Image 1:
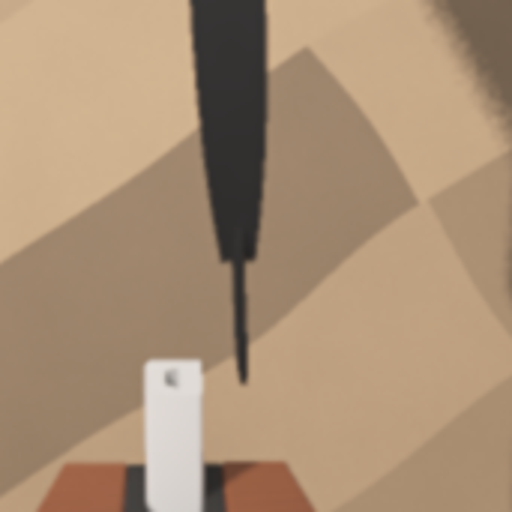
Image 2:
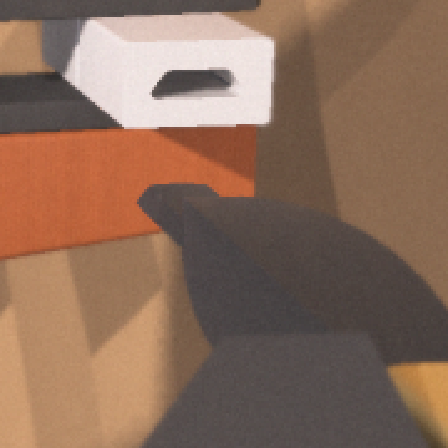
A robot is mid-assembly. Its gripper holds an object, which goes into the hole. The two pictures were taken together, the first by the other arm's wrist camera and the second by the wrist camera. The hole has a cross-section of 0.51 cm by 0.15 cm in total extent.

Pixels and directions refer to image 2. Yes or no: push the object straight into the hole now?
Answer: No. Swing the object's tail end 3° right and 2° toward the bottom of the picture, pivoting on its tip. Shift the object 1.1 mm right and 5.7 mm toward the top of the picture. Then push it straight in.
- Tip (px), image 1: [242, 379]
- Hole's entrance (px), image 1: [173, 377]
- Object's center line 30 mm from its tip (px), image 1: [227, 13]
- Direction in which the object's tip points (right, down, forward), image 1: [0.05, 0.93, 0.37]
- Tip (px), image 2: [172, 188]
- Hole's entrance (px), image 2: [197, 83]
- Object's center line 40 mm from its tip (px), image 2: [366, 365]
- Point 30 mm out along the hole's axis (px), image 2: [380, 202]
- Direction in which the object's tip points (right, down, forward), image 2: [0.00, -0.27, 0.96]
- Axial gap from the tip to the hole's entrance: 0.2 mm
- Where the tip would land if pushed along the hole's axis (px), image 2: [171, 187]
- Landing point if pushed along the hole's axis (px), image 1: [242, 381]
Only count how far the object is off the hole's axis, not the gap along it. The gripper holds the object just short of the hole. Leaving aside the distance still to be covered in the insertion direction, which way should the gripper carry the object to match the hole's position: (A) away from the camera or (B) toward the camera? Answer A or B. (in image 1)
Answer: A
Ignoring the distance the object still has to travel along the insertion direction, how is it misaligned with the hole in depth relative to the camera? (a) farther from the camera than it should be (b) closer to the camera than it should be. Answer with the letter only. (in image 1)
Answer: b
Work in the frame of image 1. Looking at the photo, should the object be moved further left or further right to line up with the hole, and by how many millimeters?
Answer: Further left, 5.7 mm
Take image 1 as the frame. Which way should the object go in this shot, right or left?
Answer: It should go left.
